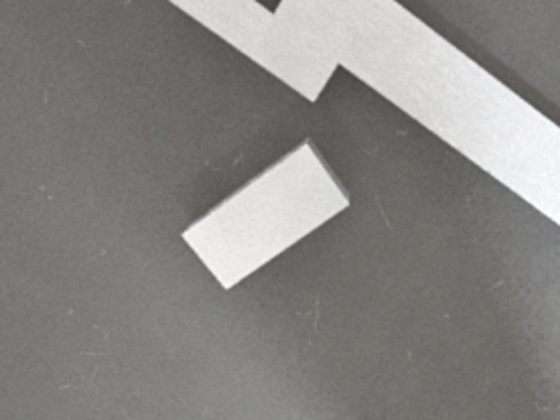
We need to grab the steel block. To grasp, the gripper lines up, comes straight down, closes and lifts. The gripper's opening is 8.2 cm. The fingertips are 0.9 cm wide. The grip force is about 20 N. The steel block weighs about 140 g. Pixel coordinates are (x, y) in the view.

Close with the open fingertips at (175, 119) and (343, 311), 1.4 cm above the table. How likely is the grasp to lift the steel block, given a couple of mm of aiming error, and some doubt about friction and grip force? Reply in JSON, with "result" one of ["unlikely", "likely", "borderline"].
{"result": "borderline"}
